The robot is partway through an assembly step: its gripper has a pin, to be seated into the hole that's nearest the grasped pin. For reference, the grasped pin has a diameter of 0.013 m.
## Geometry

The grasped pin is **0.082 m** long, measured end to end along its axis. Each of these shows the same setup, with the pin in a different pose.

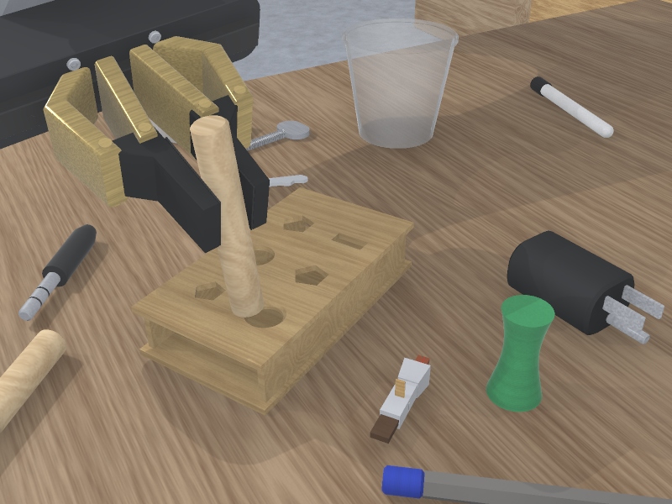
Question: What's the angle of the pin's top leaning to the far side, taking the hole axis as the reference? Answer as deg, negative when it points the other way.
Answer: -3
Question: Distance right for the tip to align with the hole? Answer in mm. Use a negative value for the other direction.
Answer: +6.5
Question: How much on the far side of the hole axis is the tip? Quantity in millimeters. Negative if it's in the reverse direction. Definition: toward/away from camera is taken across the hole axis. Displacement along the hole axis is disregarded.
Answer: +4.1
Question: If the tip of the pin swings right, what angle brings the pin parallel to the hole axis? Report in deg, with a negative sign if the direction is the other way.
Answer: -5
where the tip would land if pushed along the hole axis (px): [248, 309]
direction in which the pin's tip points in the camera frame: [0.09, 0.79, 0.61]

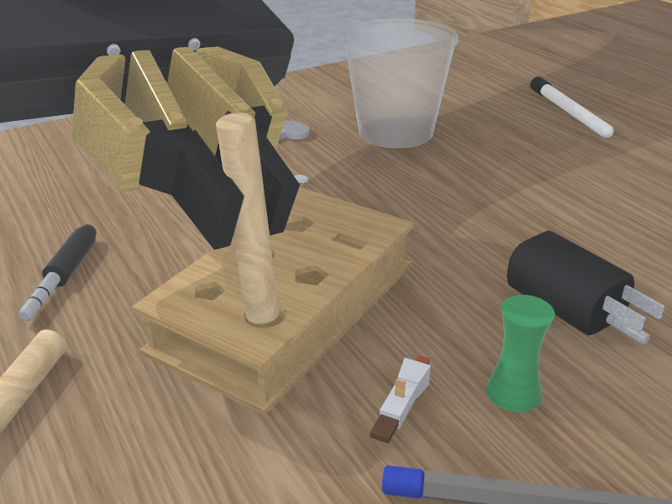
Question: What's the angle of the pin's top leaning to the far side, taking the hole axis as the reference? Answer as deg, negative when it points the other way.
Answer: +1
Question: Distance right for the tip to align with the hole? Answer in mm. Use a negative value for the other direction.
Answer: +1.0
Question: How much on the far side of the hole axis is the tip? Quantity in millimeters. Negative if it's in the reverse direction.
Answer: -2.2
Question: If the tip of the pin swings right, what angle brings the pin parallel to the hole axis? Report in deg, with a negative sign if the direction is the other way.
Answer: -3
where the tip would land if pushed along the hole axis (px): [262, 318]
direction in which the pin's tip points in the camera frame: [0.06, 0.84, 0.54]

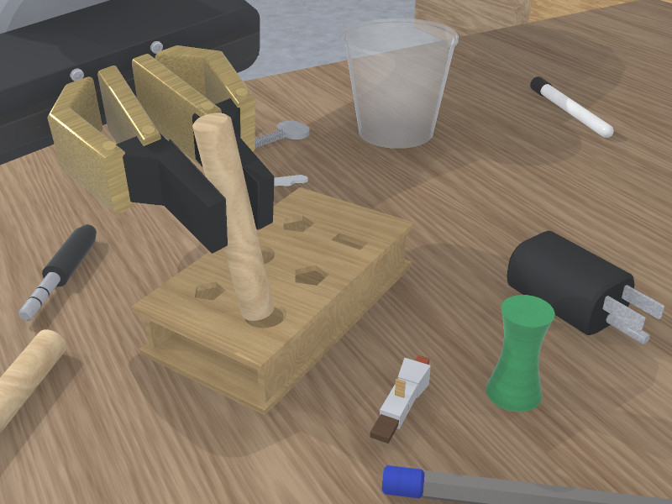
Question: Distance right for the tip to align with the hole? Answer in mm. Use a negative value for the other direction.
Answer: +2.8
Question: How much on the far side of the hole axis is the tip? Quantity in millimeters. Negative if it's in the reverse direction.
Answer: -0.2
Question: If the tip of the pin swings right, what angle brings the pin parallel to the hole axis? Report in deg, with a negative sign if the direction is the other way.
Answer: -7
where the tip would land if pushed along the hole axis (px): [258, 315]
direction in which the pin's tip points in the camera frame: [0.13, 0.82, 0.56]

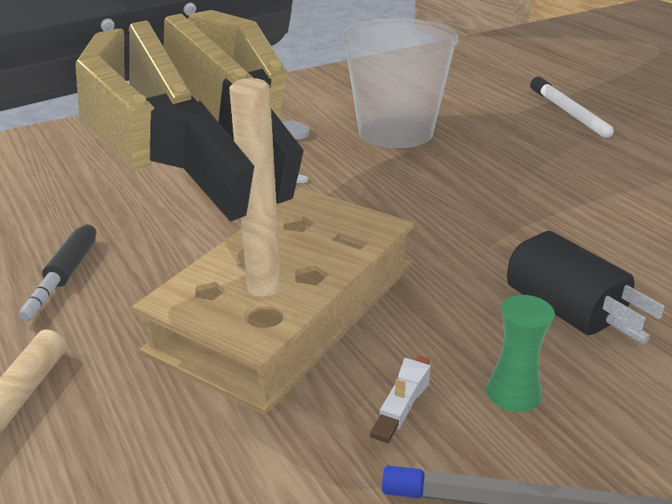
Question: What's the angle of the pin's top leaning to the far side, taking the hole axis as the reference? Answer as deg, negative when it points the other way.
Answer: 0
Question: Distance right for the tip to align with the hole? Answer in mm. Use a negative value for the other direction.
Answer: -0.3
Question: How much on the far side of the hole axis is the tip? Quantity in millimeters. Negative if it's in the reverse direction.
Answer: -0.2
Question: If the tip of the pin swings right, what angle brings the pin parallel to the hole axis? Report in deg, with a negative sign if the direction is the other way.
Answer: 0
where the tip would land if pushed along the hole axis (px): [265, 314]
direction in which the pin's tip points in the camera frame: [0.01, 0.84, 0.55]

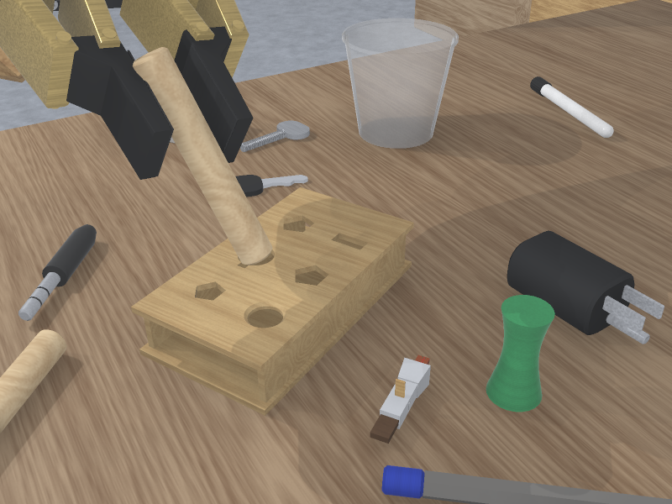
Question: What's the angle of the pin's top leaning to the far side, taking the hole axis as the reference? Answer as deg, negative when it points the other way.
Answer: +9
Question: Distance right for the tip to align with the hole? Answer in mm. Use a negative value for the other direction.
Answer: +1.1
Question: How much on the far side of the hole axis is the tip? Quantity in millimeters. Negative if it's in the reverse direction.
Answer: +1.9
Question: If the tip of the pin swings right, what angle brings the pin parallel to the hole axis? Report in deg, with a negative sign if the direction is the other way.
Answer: -22
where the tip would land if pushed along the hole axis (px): [262, 311]
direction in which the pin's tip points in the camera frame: [0.40, 0.82, 0.42]

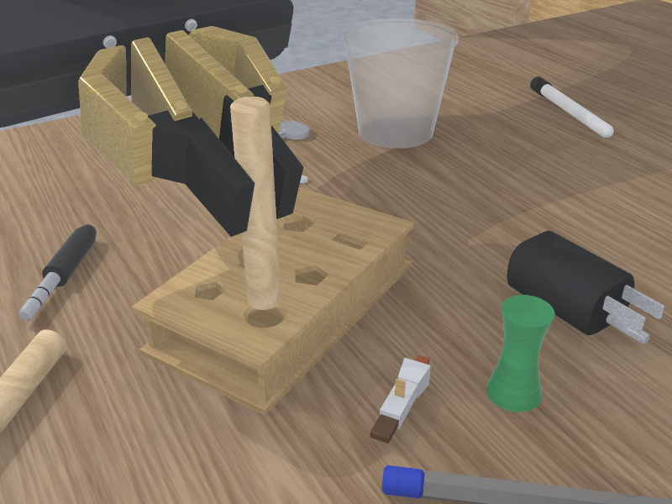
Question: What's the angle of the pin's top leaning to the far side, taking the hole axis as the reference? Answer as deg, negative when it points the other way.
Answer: 0
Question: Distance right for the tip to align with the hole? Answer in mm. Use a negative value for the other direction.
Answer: 0.0
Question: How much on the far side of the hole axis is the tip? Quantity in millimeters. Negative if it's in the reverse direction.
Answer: 0.0
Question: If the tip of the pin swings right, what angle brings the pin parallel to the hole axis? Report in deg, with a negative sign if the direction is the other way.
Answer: 0
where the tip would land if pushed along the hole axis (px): [265, 314]
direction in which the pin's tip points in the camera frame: [0.00, 0.83, 0.55]

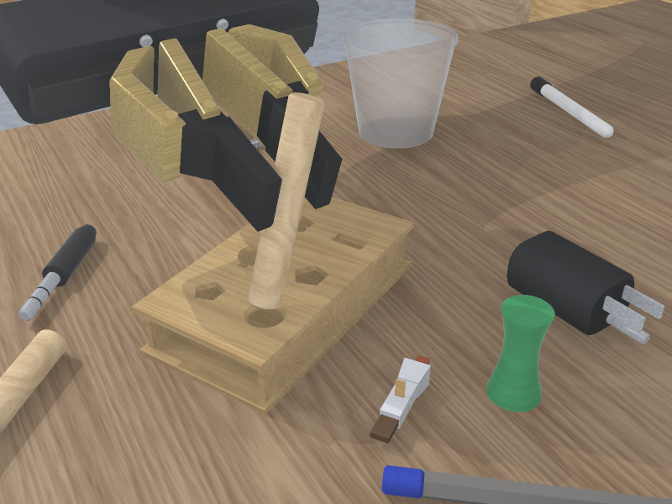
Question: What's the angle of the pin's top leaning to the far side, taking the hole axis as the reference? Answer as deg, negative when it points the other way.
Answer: +10
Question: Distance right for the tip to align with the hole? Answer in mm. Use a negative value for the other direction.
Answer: +0.2
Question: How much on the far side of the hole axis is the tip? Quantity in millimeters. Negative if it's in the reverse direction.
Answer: +0.2
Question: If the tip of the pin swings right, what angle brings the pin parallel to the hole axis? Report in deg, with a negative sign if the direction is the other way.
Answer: +14
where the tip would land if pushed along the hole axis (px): [264, 314]
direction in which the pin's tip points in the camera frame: [-0.22, 0.91, 0.36]
